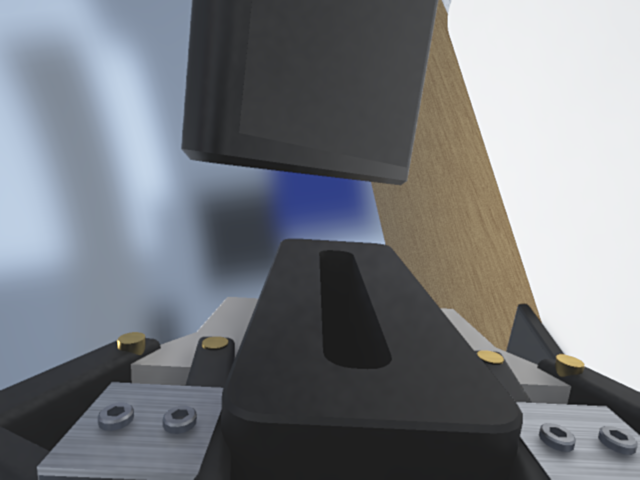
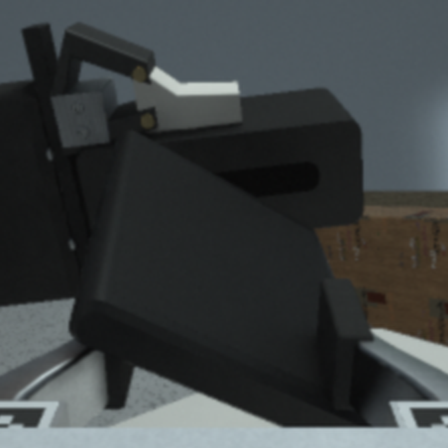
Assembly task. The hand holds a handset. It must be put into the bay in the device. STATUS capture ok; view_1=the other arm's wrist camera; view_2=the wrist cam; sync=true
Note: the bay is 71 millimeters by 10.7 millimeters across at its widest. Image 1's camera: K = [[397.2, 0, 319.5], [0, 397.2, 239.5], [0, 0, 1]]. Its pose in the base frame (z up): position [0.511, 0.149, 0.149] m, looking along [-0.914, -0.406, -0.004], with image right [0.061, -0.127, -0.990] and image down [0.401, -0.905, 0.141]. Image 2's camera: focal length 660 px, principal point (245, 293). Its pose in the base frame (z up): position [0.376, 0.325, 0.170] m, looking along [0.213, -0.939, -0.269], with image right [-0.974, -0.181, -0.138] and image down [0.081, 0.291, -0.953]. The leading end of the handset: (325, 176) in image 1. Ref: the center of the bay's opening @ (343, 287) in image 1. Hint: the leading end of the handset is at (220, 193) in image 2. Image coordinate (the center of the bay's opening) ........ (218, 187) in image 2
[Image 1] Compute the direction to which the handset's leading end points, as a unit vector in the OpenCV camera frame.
[-0.14, 0.98, 0.17]
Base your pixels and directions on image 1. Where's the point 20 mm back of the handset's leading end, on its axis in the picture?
(338, 81)
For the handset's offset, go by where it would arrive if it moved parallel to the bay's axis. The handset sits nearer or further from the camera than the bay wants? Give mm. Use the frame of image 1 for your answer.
Further, 1.1 mm.
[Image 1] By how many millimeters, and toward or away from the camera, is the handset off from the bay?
1.1 mm away from the camera.
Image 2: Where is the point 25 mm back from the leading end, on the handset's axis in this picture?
(225, 228)
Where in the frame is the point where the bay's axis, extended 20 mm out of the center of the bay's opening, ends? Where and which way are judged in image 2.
(218, 206)
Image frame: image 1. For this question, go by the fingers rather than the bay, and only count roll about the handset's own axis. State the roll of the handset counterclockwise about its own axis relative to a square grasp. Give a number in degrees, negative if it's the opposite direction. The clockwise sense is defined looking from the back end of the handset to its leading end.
-31
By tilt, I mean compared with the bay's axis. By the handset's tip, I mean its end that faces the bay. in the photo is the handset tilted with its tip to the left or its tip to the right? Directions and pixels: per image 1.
left
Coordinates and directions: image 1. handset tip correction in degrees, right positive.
4
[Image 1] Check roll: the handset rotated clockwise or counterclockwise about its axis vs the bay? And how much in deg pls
Clockwise, 38 deg
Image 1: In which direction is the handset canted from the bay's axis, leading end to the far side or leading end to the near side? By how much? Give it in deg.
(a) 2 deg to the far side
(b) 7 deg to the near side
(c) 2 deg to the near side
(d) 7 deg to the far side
c
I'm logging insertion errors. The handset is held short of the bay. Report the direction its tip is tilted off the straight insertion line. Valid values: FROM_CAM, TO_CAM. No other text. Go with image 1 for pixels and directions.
TO_CAM
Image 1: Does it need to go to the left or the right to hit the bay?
right
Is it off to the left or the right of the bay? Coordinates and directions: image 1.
left
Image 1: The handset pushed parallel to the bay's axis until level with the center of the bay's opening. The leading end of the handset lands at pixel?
(318, 283)
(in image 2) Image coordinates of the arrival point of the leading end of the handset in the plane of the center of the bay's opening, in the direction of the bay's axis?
(220, 170)
